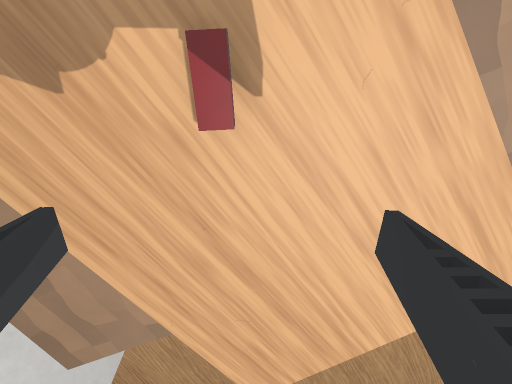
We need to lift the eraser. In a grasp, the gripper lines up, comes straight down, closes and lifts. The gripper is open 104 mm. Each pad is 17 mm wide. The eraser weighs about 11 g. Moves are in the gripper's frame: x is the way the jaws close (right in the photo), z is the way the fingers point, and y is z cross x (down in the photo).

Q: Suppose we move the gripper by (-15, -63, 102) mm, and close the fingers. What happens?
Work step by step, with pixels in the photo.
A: Open fingertips: (107, 19) and (304, 22)
Their height above the table: 6 mm
Way in: clear.
The fingers overlap it by 6 mm from their tips.
Width at the pads: 21 mm
Once gripped, the pads press on it head-on.
Weight: about 11 g
Center of mass: (212, 82), 25 mm horizontally from the middle of where it's gripped
The pads can hold that.
Answer: It's held firmly, and lifts cleanly.

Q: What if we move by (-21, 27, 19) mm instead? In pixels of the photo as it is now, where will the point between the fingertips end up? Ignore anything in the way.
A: (179, 257)

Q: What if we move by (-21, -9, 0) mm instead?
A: (153, 207)

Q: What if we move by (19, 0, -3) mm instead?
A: (280, 236)

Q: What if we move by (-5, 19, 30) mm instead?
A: (218, 228)

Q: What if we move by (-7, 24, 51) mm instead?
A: (218, 211)

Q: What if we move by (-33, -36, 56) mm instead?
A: (154, 88)

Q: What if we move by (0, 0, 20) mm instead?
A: (226, 201)
